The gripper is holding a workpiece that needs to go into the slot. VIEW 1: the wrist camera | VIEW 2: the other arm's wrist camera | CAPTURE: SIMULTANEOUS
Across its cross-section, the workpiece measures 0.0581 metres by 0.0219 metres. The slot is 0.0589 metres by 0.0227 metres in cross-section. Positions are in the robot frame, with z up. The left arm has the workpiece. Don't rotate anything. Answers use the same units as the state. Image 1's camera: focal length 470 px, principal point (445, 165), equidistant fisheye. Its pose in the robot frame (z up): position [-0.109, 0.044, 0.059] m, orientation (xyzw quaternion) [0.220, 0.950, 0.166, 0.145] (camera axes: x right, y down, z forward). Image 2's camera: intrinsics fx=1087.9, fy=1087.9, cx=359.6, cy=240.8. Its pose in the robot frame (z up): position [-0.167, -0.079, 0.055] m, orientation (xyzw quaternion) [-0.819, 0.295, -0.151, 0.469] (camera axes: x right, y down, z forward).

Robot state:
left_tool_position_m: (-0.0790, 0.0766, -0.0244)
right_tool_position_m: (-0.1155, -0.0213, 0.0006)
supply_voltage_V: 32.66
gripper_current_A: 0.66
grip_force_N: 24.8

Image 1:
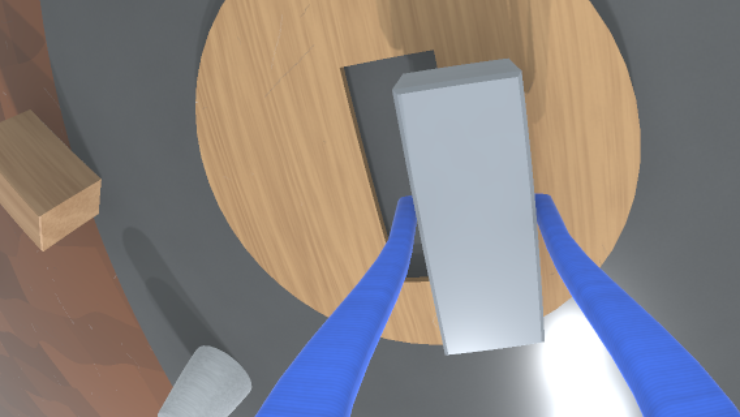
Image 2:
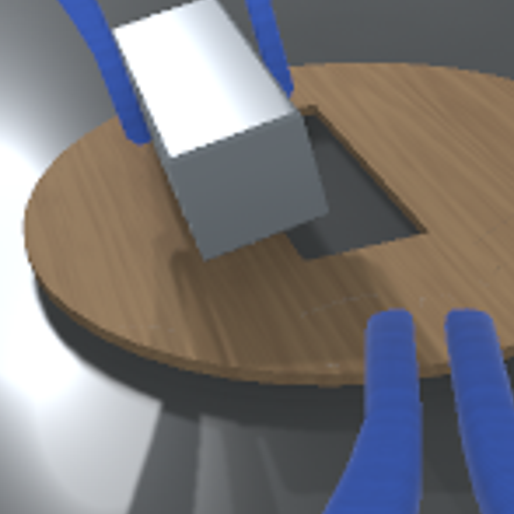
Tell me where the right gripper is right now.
(-0.1155, -0.0213, 0.0006)
